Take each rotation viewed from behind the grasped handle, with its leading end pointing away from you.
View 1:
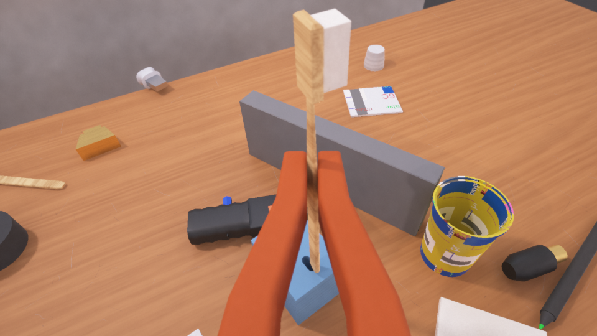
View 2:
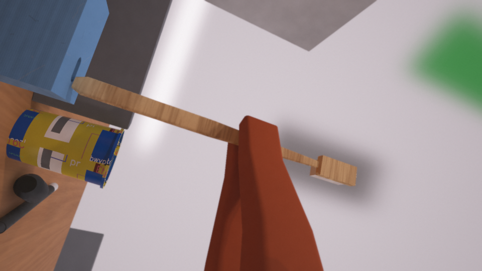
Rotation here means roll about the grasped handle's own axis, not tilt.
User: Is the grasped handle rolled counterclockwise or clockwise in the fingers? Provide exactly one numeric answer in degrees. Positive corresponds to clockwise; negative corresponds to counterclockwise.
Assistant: -27
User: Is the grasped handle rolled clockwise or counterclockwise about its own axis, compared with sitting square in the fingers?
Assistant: Counterclockwise
